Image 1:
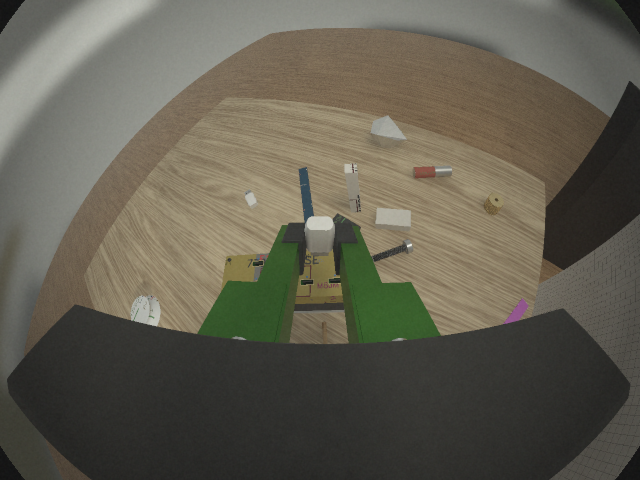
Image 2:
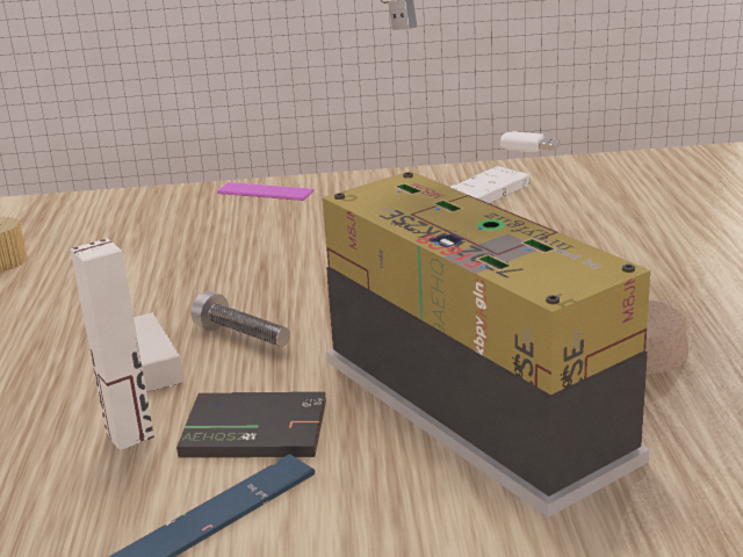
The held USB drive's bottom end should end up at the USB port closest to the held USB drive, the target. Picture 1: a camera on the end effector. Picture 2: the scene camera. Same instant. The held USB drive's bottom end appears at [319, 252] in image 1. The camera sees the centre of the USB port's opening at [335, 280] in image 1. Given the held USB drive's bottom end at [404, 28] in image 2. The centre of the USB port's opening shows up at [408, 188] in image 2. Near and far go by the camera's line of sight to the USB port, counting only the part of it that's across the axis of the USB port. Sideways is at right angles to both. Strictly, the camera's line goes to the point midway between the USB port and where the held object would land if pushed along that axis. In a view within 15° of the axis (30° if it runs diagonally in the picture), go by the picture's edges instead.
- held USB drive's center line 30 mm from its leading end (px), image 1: [319, 231]
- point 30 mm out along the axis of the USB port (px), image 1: [330, 270]
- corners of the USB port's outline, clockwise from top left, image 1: [328, 278], [341, 277], [341, 283], [328, 283]
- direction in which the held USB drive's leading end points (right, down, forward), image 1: [0.00, 0.44, 0.90]
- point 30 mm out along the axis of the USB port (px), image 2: [405, 123]
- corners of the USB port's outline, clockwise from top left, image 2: [395, 186], [404, 183], [422, 191], [412, 194]
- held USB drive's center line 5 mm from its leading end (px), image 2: [403, 16]
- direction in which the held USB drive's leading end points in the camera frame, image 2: [0.16, 0.95, 0.28]
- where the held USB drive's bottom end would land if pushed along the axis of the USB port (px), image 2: [411, 188]
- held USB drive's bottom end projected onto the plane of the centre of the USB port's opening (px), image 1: [334, 281]
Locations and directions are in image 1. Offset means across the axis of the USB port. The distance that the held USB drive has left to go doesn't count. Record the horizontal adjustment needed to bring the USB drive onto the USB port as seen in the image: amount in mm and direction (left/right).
1.3 mm right
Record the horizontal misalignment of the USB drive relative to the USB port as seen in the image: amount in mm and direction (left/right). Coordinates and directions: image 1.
1.3 mm left
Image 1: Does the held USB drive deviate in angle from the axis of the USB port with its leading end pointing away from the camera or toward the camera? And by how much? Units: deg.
away, 5°
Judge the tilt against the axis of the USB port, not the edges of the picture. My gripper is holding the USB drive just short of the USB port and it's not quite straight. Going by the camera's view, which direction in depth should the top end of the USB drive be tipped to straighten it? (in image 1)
Away from the camera
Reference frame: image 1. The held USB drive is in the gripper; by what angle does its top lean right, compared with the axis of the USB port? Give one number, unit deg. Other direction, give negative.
10
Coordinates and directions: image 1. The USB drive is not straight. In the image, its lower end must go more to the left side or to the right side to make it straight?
right
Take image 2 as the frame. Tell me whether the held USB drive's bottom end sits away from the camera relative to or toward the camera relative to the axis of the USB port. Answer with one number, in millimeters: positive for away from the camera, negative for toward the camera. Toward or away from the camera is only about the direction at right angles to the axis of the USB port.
-0.2
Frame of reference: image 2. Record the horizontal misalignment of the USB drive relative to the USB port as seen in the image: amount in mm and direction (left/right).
1.4 mm right
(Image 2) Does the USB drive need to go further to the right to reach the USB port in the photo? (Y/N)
N
